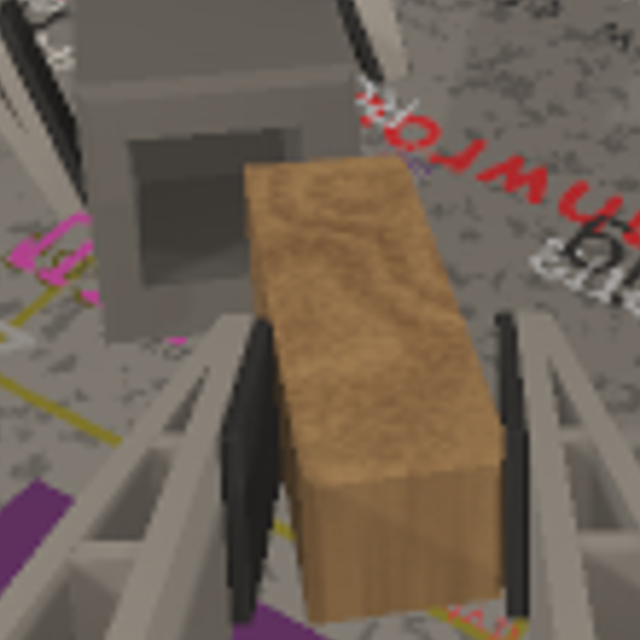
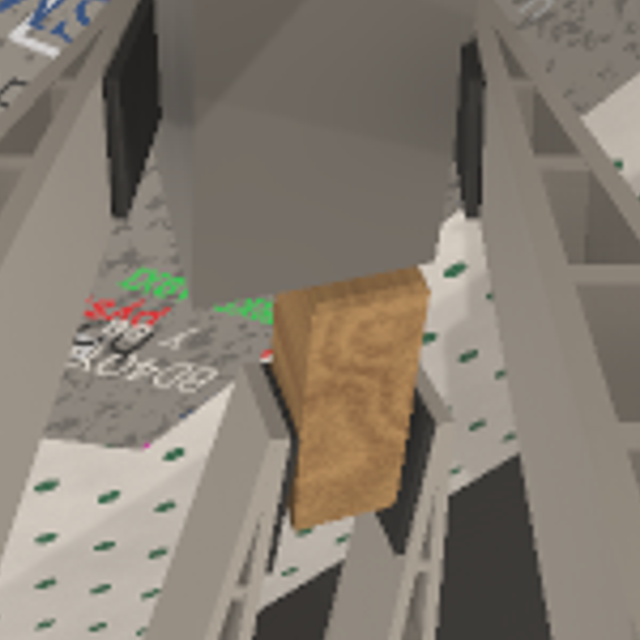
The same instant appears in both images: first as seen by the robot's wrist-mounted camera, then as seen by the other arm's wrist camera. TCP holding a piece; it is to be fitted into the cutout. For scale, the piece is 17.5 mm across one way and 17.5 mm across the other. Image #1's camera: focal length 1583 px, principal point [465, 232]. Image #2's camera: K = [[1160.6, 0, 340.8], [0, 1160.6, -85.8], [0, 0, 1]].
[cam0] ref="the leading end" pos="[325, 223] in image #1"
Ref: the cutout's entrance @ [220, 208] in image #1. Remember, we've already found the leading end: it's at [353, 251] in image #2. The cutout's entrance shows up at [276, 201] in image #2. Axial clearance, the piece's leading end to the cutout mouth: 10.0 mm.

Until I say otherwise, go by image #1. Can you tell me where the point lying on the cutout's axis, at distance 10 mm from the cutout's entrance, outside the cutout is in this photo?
[227, 252]

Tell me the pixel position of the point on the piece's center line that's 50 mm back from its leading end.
[400, 516]

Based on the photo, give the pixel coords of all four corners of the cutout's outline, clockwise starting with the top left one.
[125, 140], [301, 126], [308, 271], [142, 287]

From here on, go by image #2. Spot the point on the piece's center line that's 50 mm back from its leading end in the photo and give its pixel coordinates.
[330, 460]

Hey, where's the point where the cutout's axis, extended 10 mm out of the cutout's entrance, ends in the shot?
[273, 251]

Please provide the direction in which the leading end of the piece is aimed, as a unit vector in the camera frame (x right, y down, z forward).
[0.07, -0.85, -0.52]

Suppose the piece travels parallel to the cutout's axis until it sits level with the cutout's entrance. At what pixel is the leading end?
[359, 201]

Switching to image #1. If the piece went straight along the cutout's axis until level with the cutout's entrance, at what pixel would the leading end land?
[314, 180]

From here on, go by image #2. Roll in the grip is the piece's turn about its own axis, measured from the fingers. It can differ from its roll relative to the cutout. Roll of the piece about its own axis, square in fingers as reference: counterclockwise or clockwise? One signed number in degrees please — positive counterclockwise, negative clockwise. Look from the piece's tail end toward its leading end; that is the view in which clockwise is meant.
-1

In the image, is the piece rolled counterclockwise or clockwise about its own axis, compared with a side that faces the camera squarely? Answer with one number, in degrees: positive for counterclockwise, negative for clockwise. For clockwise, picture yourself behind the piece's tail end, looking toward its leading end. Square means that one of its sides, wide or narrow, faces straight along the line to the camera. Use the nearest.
-23

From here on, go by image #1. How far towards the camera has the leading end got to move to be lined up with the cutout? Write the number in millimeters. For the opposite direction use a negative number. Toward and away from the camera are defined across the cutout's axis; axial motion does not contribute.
-1.2

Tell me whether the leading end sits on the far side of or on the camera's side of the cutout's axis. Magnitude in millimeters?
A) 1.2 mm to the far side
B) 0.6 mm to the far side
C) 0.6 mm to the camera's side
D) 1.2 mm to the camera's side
D
